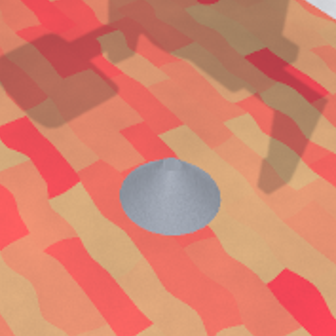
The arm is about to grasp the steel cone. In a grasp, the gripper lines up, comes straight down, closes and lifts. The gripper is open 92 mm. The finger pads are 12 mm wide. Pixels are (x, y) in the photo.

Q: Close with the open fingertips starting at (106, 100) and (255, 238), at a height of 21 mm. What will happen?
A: The fingers miss it, and close on air.
